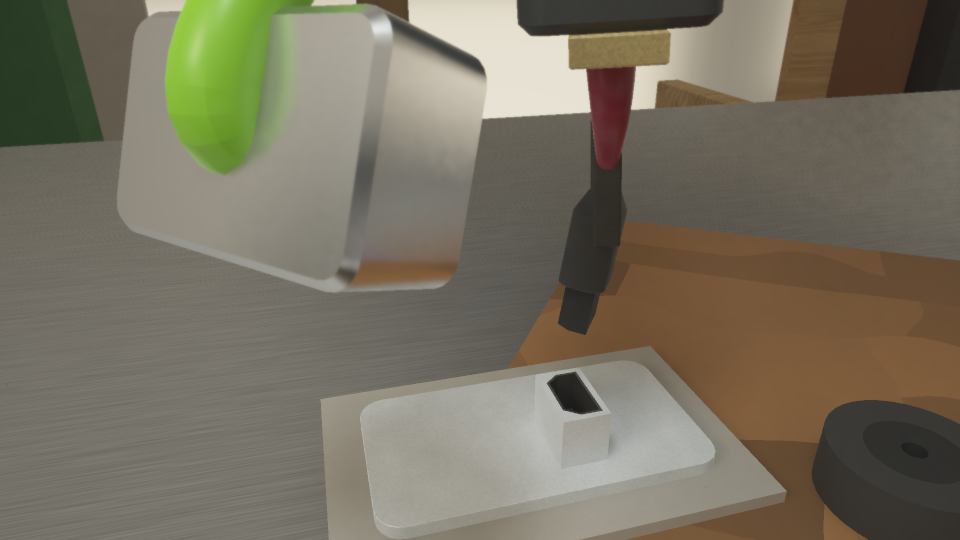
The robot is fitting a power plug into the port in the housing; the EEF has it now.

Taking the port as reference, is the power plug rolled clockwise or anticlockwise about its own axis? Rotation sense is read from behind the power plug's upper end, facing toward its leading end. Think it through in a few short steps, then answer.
Across its leading end, its midline runs from (561, 316) to (590, 324)
Matched to the port, that would run from (562, 320) to (589, 321)
So it's rolled about 34° clockwise
=> Clockwise
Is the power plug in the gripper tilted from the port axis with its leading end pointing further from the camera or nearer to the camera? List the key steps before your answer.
Leading end at (576, 320)
20 mm back along its center line: (589, 262)
If it were straight, that would be at (579, 264)
The difference has a component of 3.6 px further from the camera
At about 1.34 px/mm, that's 3.6 / 1.34 = 2.7 mm
Its upper end leans asin(2.7 / 20) = 8° that way, so its leading end points nearer to the camera
=> Nearer
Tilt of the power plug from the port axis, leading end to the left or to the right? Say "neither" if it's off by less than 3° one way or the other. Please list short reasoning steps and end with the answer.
Leading end at (576, 320)
20 mm back along its center line: (589, 262)
If it were straight, that would be at (579, 264)
The difference has a component of 9.5 px to the right
At about 3.27 px/mm, that's 9.5 / 3.27 = 2.9 mm
Its upper end leans asin(2.9 / 20) = 8° that way, so its leading end points to the left
=> Left
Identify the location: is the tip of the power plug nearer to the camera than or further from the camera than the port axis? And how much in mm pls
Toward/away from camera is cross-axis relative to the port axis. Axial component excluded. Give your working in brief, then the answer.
Leading end at (576, 320), port at (571, 393)
Gap along the axis ≈ 21.4 mm
Pushed straight in, it lands at (572, 376)
Its miss has a component of 17.1 px further from the camera
Scale that way ≈ 1.78 px/mm
Offset = 17.1 / 1.78 = 9.6 mm
=> Further, 9.6 mm
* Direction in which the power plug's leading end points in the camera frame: [-0.16, 0.93, 0.32]
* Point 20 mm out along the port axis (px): (575, 340)
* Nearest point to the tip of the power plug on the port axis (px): (575, 336)
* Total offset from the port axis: 9.6 mm
